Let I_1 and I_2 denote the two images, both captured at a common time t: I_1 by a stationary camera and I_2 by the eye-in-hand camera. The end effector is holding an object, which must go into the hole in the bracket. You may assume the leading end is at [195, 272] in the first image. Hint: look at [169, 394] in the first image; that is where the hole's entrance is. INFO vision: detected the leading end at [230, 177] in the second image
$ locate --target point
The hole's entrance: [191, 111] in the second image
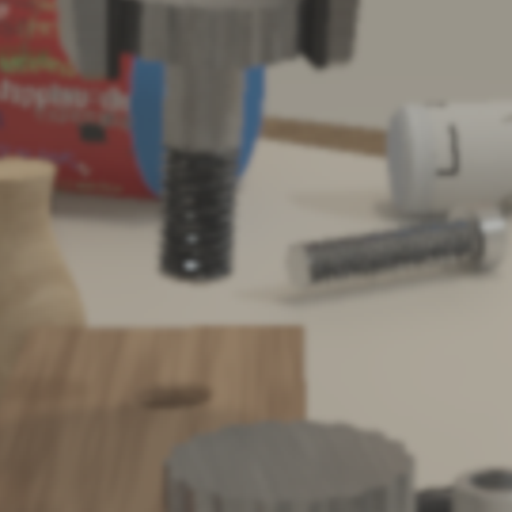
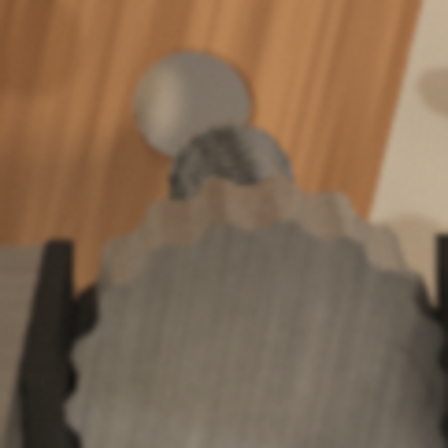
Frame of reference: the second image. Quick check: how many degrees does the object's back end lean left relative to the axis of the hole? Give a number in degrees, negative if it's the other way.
-3
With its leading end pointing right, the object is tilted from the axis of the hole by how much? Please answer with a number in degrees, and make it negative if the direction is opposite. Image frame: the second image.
-3
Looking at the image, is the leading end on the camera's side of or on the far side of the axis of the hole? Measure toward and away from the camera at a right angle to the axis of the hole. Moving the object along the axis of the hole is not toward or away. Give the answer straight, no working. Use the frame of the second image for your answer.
far side
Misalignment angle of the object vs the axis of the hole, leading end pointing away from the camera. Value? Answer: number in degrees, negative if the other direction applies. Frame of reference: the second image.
-4
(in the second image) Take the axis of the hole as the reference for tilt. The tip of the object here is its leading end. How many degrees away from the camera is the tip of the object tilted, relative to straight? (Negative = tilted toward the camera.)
-4°
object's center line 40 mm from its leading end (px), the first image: [208, 9]
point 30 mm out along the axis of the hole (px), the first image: [166, 200]
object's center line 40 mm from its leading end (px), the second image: [257, 382]
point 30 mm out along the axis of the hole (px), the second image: [184, 208]
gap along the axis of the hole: 19 mm
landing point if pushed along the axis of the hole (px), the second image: [230, 118]
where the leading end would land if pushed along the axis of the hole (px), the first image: [197, 394]
